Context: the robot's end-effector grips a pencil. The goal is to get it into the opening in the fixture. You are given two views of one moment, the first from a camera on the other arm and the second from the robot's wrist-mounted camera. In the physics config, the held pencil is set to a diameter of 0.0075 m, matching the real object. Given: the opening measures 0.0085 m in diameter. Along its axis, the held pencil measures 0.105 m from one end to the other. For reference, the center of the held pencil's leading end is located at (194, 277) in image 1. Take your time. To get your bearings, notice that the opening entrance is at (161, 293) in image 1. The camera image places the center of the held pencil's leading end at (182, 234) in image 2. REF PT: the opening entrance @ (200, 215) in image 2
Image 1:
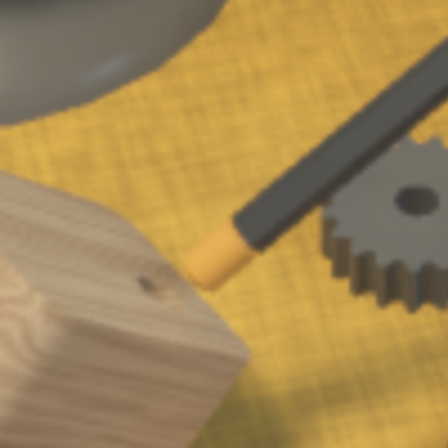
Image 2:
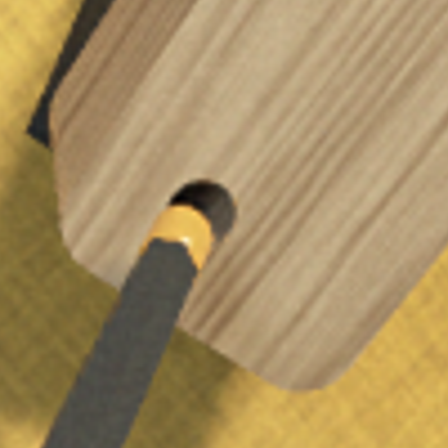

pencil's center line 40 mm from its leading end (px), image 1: (393, 113)
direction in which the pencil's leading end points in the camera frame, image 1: [-0.75, 0.63, 0.22]
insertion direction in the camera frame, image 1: [-0.56, 0.81, 0.19]
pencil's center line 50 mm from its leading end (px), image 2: (97, 415)
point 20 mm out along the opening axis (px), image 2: (218, 279)
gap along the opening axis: 5.2 mm
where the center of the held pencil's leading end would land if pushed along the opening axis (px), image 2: (178, 218)
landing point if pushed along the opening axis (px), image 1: (176, 304)
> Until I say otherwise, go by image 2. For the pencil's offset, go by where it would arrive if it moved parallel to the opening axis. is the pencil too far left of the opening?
yes
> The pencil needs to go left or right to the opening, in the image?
Right
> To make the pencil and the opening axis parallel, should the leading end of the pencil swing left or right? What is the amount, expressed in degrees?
left, 14 degrees
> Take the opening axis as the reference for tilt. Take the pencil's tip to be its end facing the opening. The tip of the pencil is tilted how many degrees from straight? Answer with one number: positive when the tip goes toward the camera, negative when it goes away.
-5°
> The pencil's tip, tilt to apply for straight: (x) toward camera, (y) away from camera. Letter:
x
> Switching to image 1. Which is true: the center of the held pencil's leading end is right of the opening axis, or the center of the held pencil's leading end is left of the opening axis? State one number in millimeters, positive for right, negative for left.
2.7
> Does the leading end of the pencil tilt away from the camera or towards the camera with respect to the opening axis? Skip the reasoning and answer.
away
